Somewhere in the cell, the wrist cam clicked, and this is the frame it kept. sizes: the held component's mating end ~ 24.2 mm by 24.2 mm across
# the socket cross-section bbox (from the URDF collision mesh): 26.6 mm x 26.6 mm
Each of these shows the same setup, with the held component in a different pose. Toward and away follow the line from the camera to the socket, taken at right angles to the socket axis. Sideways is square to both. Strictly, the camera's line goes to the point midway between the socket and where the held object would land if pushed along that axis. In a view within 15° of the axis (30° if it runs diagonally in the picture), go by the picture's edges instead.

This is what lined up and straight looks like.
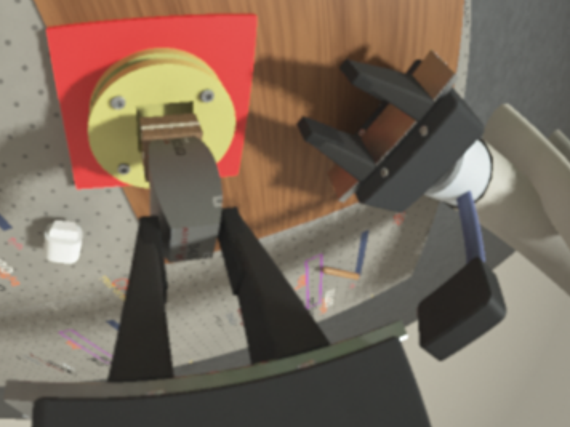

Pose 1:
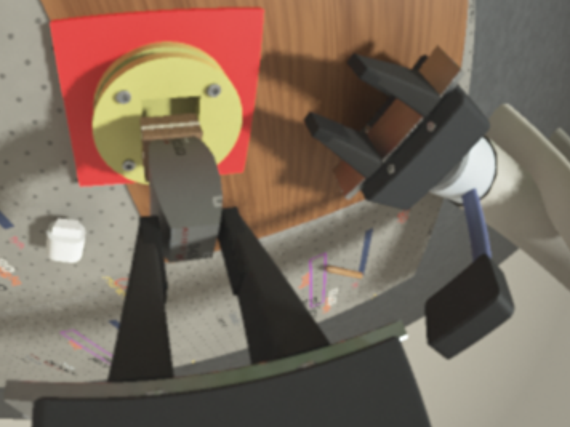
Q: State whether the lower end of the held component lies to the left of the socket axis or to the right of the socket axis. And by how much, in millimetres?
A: left, 3 mm
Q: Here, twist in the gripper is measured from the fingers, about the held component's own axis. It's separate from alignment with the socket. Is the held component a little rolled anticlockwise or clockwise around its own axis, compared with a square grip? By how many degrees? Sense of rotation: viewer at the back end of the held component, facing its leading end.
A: 0.0°
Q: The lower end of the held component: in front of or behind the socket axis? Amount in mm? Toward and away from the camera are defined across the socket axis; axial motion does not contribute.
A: behind, 3 mm
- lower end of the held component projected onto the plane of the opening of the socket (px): (165, 129)

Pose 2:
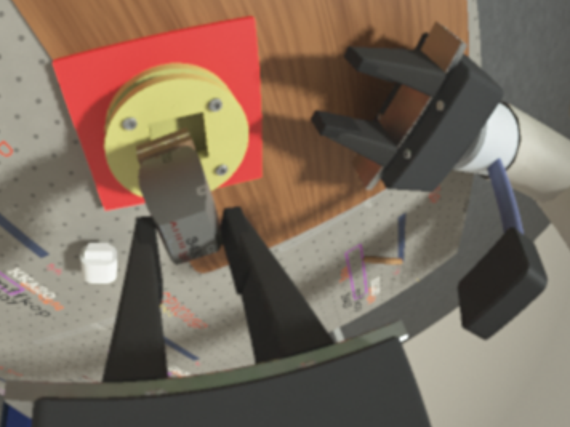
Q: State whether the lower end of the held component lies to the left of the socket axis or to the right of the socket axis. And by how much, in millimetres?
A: left, 7 mm
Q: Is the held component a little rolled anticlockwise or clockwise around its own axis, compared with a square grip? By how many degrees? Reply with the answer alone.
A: anticlockwise, 17.6°
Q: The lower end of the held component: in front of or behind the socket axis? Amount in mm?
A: behind, 3 mm
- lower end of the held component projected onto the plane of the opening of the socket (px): (167, 150)

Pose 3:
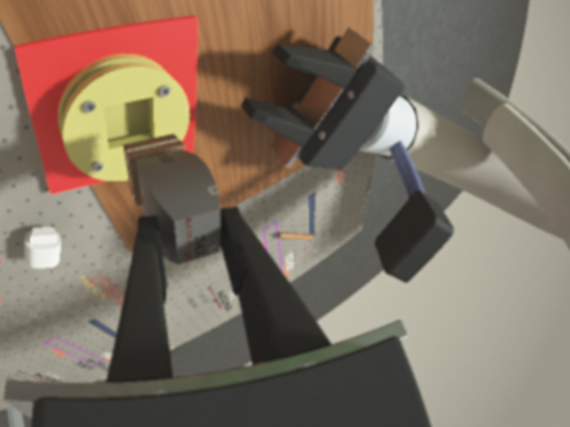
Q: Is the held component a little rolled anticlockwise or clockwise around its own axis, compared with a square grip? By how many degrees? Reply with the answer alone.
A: anticlockwise, 4.6°
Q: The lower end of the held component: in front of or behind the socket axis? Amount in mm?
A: behind, 2 mm
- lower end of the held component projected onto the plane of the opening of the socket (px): (130, 127)
